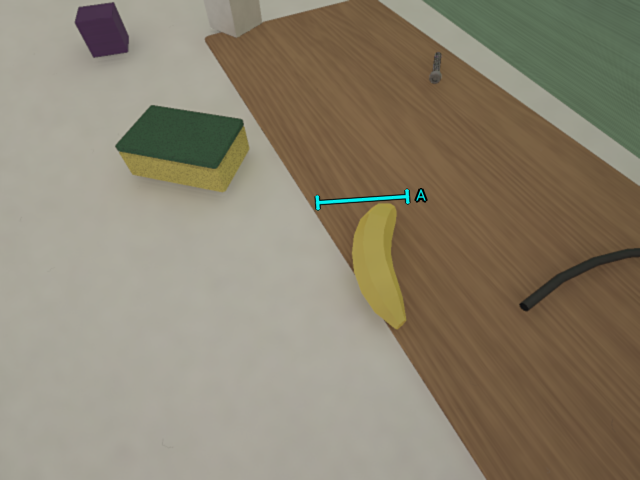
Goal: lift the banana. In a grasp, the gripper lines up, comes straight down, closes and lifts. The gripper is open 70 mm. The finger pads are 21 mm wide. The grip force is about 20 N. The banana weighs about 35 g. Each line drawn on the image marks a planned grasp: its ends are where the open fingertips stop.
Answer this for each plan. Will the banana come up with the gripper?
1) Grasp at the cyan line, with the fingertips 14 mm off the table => No
